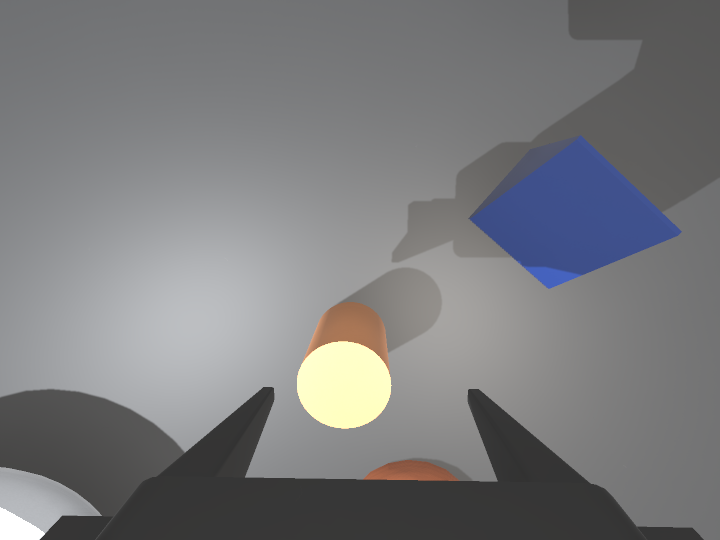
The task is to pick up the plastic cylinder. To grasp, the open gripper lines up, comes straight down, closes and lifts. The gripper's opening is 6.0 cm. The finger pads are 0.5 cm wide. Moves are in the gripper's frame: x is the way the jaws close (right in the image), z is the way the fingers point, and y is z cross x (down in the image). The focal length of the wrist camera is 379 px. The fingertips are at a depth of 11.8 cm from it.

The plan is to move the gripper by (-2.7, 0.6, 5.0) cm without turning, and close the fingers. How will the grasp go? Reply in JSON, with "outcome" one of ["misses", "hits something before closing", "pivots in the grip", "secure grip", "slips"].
{"outcome": "hits something before closing"}
